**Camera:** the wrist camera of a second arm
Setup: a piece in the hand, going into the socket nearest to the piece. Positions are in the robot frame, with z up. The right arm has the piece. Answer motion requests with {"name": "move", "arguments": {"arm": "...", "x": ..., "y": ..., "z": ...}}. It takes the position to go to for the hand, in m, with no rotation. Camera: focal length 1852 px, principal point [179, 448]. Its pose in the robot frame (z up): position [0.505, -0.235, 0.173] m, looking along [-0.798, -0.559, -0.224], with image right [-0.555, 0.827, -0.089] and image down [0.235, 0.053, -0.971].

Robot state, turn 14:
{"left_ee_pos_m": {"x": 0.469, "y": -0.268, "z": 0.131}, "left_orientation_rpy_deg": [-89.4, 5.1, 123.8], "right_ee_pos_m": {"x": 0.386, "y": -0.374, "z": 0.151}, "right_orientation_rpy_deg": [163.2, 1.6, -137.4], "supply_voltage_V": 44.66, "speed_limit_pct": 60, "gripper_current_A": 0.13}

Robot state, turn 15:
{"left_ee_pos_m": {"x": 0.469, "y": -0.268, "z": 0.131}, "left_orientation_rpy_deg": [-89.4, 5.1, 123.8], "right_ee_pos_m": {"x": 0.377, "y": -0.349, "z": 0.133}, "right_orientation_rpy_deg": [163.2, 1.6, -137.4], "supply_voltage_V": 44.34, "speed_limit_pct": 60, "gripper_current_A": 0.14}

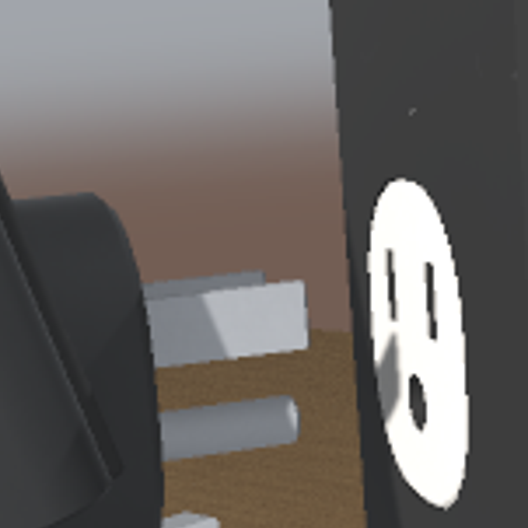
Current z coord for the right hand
0.133 m

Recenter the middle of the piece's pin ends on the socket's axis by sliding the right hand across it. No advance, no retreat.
{"name": "move", "arguments": {"arm": "right", "x": 0.377, "y": -0.349, "z": 0.133}}

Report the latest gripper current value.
0.14 A
